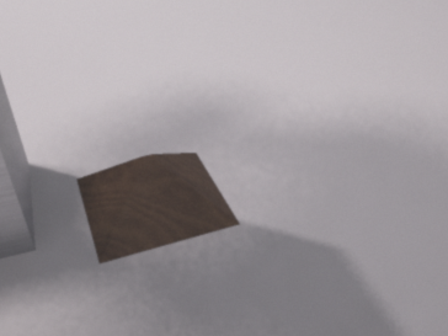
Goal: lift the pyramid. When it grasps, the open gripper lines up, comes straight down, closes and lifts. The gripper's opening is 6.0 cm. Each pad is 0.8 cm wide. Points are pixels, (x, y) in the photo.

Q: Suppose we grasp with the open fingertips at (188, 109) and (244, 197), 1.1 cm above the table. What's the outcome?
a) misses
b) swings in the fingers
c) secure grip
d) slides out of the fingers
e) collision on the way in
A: a
